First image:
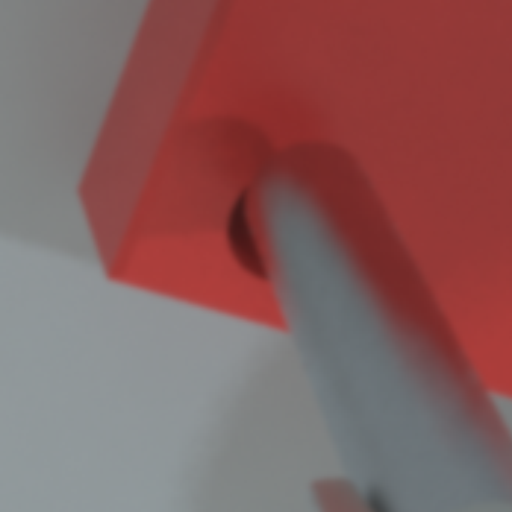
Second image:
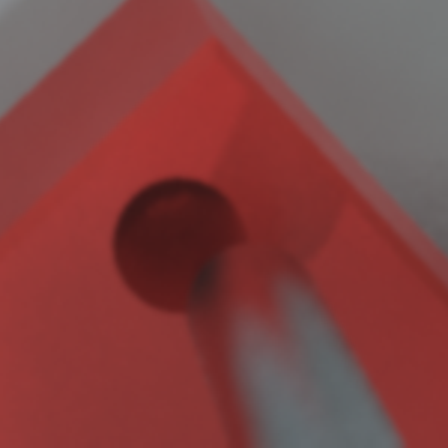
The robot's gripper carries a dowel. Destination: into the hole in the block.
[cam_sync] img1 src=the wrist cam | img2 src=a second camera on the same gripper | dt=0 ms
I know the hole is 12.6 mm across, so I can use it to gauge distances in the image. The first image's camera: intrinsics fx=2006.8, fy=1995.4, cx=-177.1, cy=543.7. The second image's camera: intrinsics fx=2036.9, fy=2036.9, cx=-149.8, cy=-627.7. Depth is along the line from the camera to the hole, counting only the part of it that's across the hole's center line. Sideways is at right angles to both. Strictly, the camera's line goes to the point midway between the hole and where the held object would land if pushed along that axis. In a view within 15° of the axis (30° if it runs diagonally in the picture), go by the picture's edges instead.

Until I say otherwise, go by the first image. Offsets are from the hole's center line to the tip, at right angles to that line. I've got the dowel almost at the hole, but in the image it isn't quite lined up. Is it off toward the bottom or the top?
top
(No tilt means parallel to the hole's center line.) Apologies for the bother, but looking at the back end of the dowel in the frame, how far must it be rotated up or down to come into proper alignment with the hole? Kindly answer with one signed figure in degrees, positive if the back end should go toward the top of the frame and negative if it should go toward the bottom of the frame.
+2.5°
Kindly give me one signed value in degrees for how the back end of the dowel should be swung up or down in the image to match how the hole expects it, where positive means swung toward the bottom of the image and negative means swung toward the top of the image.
-2.5°
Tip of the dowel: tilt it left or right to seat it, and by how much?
Left by 2.0°
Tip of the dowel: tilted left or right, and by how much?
Right by 2.0°
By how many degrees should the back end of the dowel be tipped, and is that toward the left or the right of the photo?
2.0°, toward the right.
